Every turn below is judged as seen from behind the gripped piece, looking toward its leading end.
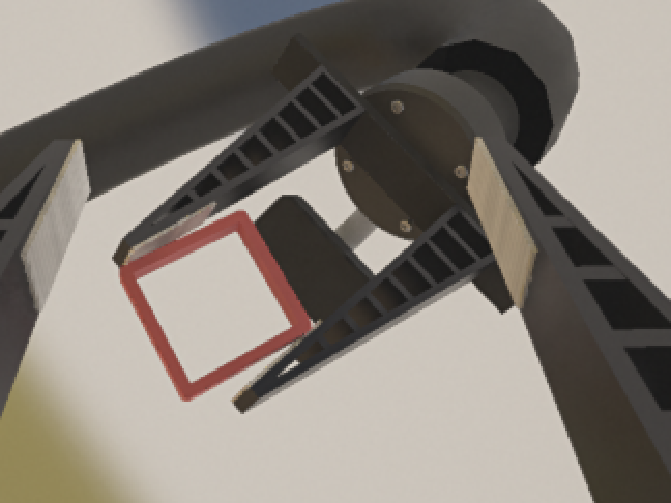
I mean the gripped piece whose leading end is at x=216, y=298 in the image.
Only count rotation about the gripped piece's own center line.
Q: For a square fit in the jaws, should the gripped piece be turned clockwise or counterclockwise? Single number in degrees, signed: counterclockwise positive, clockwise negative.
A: -12

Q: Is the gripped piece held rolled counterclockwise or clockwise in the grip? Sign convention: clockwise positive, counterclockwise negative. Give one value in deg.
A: -12
